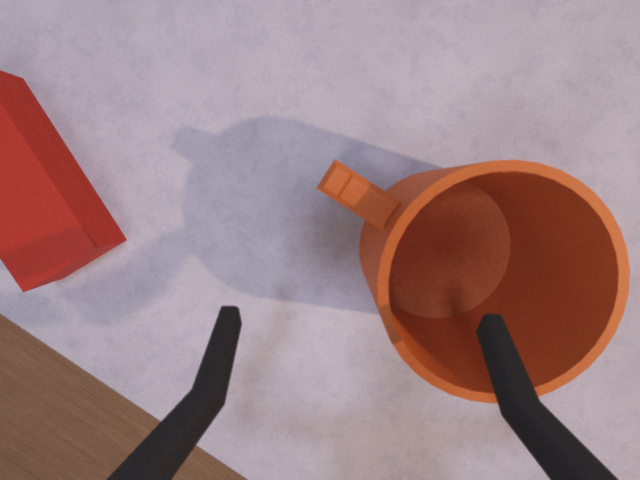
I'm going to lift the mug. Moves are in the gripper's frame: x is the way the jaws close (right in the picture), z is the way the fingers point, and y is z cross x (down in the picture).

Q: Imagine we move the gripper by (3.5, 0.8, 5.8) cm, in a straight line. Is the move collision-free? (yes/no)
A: no

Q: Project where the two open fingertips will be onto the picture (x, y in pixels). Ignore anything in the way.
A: (350, 216) and (523, 221)

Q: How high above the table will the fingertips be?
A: 4.2 cm
